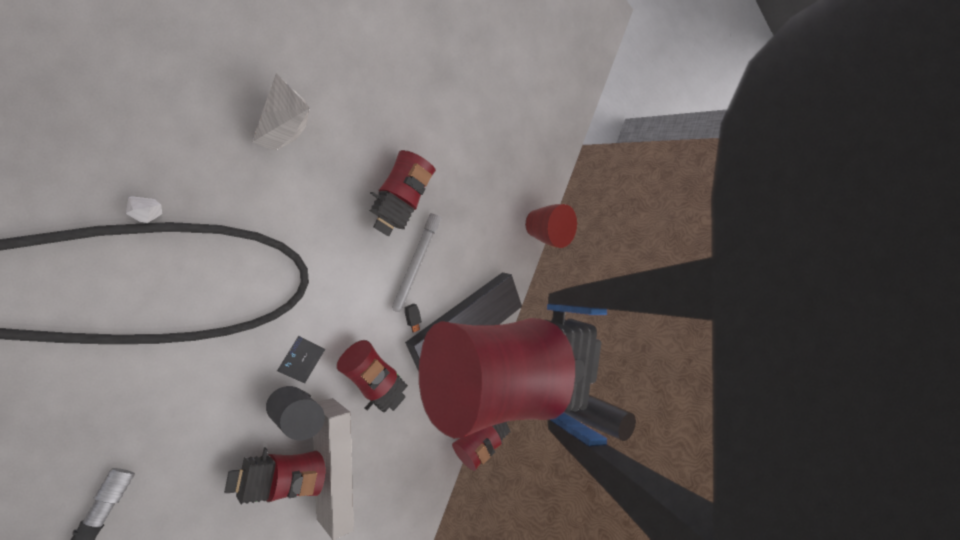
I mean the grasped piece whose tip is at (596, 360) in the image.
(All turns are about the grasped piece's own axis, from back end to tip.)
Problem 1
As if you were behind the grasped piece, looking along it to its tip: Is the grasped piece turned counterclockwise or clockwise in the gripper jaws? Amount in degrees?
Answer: 9 deg clockwise
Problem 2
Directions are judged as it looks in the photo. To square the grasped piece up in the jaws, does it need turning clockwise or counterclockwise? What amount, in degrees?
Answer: 9 deg counterclockwise
